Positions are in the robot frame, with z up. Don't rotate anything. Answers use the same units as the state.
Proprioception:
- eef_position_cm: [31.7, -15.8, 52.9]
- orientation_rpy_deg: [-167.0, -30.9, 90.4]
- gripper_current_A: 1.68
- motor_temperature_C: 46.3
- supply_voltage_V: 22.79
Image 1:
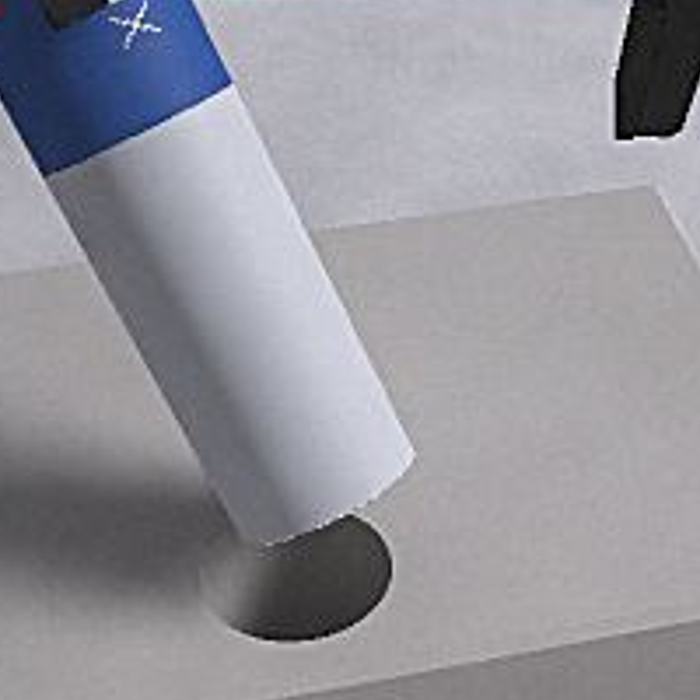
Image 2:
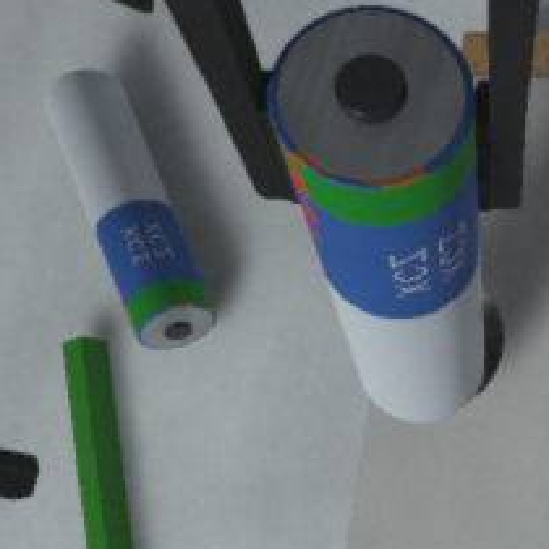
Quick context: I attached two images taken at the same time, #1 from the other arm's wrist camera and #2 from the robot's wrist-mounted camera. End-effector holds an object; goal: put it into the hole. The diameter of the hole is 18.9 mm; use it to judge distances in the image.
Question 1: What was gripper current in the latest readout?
1.68 A
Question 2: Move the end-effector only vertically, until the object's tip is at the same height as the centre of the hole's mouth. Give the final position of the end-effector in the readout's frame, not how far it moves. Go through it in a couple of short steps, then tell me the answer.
Now at [31.7, -15.8, 52.9]
Move by [0.0, 0.0, -0.8]
x: 31.7 + 0.0 = 31.7
y: -15.8 + 0.0 = -15.8
z: 52.9 - 0.8 = 52.1
Answer: [31.7, -15.8, 52.1]
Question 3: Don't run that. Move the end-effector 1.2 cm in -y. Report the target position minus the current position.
[0.0, -1.2, 0.0]
